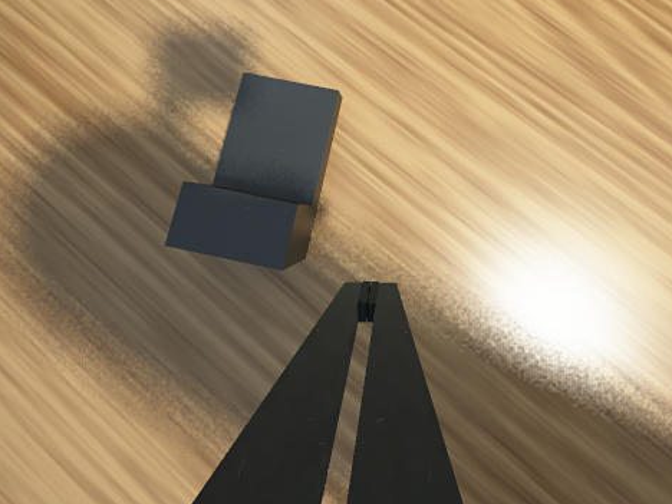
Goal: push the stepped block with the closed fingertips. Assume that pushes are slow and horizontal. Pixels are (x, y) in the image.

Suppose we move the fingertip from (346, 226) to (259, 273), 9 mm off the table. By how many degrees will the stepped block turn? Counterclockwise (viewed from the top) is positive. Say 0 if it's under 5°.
-28
